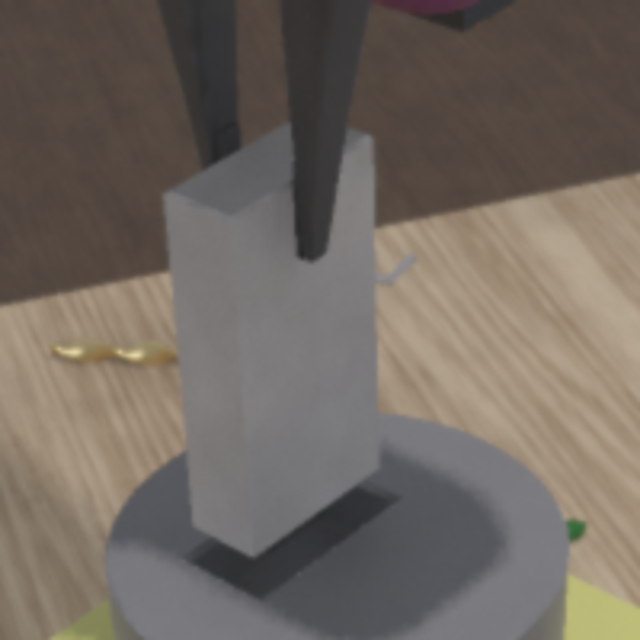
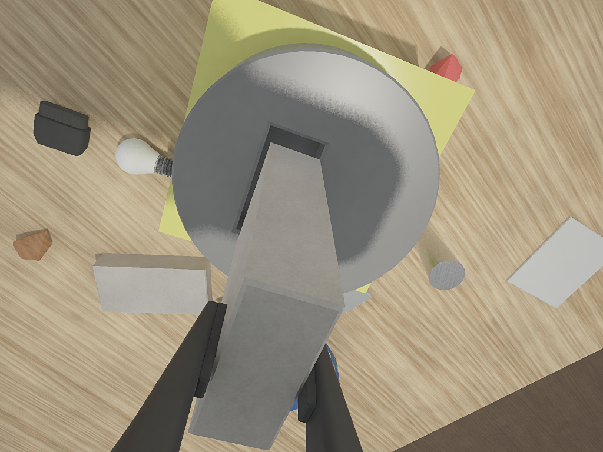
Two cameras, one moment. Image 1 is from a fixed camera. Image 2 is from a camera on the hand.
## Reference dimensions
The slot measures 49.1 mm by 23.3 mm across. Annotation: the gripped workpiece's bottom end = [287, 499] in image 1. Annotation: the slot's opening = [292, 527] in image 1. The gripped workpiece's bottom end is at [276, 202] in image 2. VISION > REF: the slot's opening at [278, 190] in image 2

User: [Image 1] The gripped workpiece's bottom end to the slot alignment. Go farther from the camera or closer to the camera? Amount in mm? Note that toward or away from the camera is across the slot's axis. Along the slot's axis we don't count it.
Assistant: Farther, 1 mm
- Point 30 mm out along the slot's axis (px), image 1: [287, 424]
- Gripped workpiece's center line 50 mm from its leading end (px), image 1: [277, 319]
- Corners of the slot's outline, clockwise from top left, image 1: [189, 557], [323, 464], [393, 498], [260, 595]
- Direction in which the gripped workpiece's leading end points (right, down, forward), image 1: [0.06, 0.73, 0.69]
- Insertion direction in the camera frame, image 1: [0.06, 0.73, 0.68]
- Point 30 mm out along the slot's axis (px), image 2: [275, 222]
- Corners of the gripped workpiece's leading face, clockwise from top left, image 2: [272, 144], [316, 160], [279, 252], [239, 239]
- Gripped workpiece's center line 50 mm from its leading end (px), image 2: [269, 272]
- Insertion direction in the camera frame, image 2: [-0.01, -0.46, 0.89]
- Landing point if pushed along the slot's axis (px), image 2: [277, 193]
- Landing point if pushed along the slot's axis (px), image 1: [289, 530]
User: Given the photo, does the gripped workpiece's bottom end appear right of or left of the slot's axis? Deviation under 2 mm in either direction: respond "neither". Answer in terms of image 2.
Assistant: neither
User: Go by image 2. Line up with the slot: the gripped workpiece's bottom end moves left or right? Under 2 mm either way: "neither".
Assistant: neither
